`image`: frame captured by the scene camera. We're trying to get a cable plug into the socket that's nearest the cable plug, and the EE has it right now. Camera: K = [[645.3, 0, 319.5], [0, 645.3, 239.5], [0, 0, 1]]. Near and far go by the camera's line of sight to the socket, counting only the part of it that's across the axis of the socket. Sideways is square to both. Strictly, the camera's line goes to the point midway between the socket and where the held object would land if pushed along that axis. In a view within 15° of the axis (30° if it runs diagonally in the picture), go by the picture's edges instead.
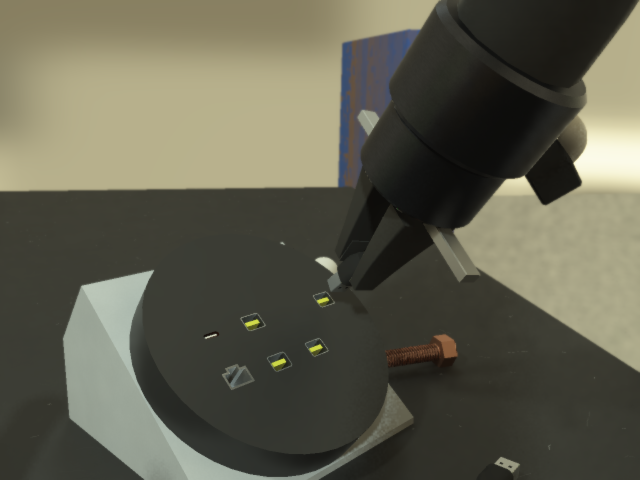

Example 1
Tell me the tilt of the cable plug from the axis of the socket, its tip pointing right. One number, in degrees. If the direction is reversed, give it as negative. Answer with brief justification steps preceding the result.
Tip at (335, 286)
10 mm back along its center line: (346, 277)
If it were straight, that would be at (344, 274)
The difference has a component of 3.3 px right
At about 1.86 px/mm, that's 3.3 / 1.86 = 1.8 mm
Its tail end leans asin(1.8 / 10) = 10° that way, so its tip points left
So: -10

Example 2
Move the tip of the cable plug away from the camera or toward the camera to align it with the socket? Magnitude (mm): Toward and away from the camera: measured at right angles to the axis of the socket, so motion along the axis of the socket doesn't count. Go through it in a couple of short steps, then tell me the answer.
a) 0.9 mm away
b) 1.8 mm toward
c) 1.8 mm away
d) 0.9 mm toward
Tip at (335, 286), socket at (323, 299)
Gap along the axis ≈ 14.3 mm
Pushed straight in, it lands at (324, 302)
Its miss has a component of 2.1 px toward the camera
Scale that way ≈ 1.16 px/mm
Offset = 2.1 / 1.16 = 1.8 mm
So: c

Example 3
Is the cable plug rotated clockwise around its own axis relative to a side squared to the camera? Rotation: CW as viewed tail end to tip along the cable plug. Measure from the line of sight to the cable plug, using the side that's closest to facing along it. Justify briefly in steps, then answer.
Across its tip, its midline runs from (334, 280) to (337, 292)
Square to the camera, that would run from (331, 280) to (340, 291)
So it's rolled about 32° clockwise
So: yes

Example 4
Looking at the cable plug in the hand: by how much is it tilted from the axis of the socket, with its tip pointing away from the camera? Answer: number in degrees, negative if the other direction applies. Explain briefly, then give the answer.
If it were straight, the cable plug would be seen about 51° from end-on
It's seen about 47° from end-on
Its tail end leans 51 - 47 = 4° toward the camera, so its tip points away from the camera
So: 4

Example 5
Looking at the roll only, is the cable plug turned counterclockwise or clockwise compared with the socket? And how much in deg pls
clockwise, 16°

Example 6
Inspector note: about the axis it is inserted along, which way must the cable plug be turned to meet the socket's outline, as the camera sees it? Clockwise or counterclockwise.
counterclockwise
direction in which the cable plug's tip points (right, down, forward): [-0.54, 0.52, 0.66]
